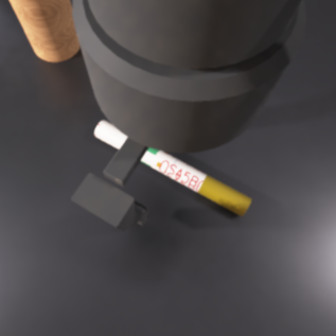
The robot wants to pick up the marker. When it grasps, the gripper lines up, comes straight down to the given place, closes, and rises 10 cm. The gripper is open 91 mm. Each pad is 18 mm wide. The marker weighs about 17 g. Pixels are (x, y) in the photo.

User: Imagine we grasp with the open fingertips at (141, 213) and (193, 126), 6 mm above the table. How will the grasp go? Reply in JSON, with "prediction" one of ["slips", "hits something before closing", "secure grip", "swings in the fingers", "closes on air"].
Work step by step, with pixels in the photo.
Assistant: Way in: clear.
The fingers overlap it by 10 mm from their tips.
Width at the pads: 15 mm
Once gripped, the pads press on it head-on.
Weight: about 17 g
Center of mass: (170, 166), 1 mm horizontally from the middle of where it's gripped
The pads can hold that.
Answer: {"prediction": "secure grip"}
